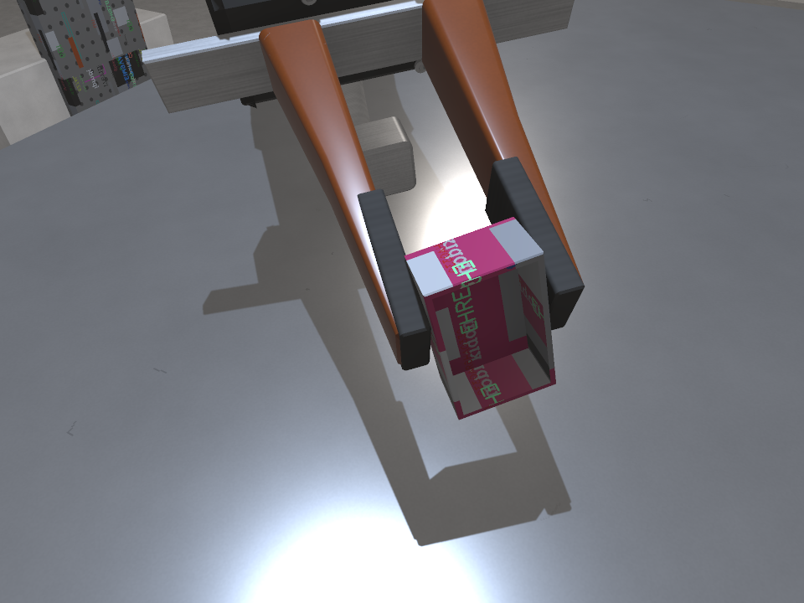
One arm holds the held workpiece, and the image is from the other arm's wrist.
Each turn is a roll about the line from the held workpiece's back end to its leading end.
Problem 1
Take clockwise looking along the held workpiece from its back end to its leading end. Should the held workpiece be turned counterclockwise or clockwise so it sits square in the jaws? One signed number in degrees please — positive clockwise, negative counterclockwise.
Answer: -6

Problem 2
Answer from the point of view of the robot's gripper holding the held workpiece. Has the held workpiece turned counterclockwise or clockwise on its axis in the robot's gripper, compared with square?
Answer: Clockwise
